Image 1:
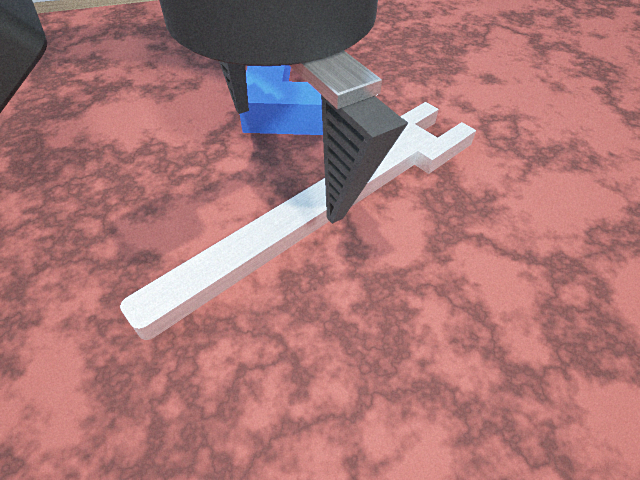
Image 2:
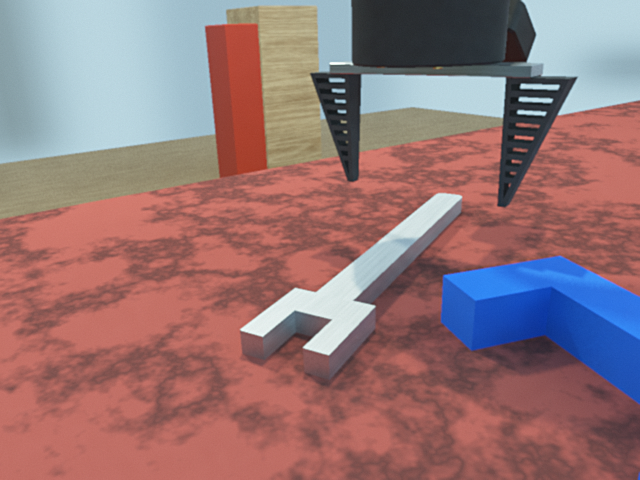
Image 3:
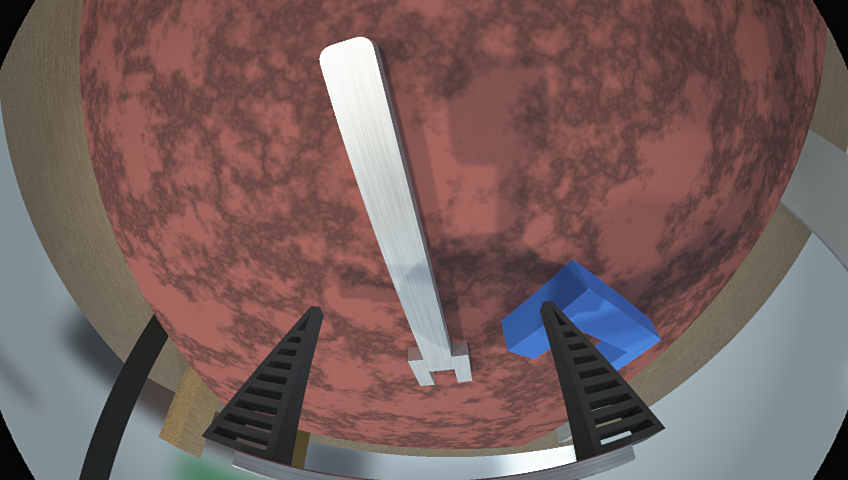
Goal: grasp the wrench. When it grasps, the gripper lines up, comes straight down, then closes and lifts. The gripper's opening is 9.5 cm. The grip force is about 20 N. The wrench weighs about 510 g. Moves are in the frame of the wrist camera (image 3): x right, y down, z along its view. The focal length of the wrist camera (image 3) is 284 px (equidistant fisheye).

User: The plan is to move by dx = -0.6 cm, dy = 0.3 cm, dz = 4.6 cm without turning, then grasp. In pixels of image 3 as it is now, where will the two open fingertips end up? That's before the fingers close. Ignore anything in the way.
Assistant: (339, 296) and (500, 293)

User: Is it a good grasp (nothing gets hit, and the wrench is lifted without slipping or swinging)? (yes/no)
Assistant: yes

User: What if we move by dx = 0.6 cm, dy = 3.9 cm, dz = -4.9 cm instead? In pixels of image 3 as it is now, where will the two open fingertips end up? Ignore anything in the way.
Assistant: (305, 458) and (595, 445)

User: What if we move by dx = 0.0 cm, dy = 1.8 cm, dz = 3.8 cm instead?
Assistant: (346, 326) and (513, 323)
